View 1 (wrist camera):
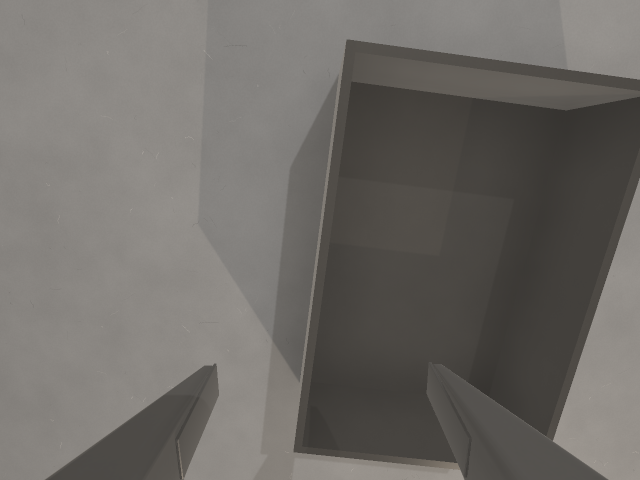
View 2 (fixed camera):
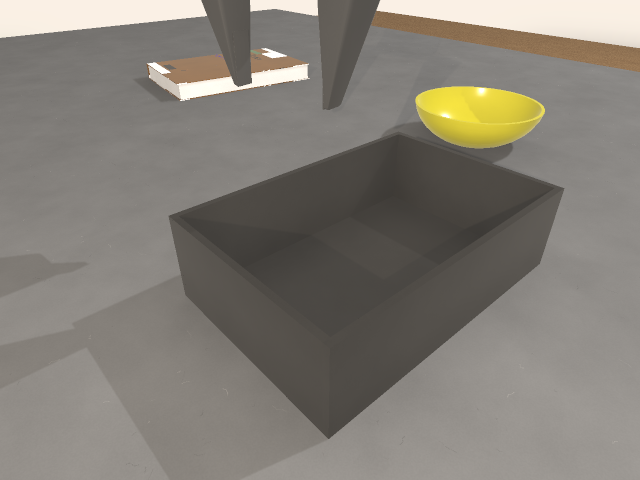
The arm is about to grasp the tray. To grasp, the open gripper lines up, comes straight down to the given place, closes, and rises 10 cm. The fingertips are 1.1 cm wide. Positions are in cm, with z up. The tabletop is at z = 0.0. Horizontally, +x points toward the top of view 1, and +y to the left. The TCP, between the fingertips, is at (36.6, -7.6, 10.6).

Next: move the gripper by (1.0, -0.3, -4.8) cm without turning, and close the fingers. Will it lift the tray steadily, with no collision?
No
